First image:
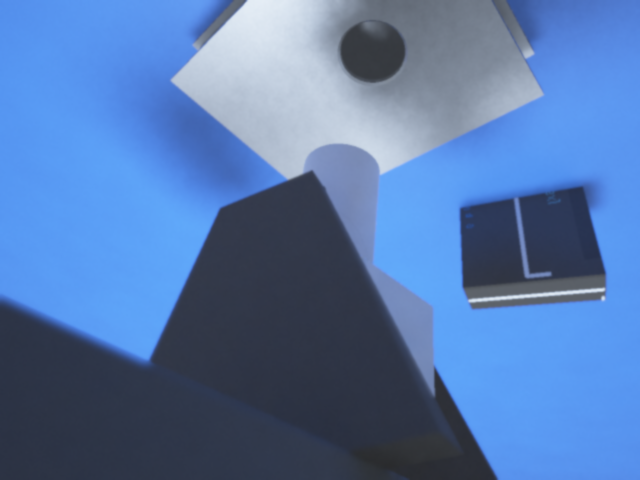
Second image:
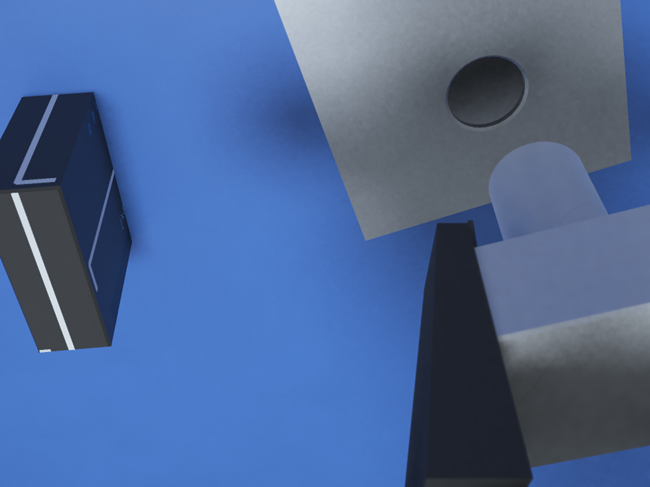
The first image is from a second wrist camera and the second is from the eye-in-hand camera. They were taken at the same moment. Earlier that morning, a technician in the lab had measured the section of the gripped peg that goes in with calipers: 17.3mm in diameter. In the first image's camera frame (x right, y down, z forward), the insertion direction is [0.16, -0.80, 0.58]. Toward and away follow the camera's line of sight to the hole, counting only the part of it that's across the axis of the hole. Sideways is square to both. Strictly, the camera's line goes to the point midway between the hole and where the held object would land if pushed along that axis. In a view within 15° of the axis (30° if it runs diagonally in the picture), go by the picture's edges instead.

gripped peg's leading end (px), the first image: [341, 170]
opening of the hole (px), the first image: [372, 55]
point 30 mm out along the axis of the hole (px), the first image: [360, 124]
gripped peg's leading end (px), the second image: [536, 182]
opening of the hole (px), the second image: [486, 94]
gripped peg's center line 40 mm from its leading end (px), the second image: [600, 341]
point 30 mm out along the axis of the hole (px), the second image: [524, 164]
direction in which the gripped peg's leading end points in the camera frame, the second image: [-0.01, -0.63, 0.78]
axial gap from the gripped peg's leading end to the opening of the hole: 42.3 mm
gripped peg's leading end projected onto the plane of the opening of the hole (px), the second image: [480, 78]
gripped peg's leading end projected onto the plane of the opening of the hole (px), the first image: [360, 66]

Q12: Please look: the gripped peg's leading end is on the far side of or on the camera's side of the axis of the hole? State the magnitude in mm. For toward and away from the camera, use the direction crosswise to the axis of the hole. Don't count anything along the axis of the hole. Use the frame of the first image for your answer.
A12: far side, 3.8 mm

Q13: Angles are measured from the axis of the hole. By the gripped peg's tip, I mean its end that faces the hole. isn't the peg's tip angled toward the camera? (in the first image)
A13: yes

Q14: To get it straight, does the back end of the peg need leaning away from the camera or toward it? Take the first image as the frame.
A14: Toward the camera

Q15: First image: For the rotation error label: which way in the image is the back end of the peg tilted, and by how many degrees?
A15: Right, 2°

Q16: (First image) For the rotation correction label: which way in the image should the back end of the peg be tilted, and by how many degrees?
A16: Left, 2°
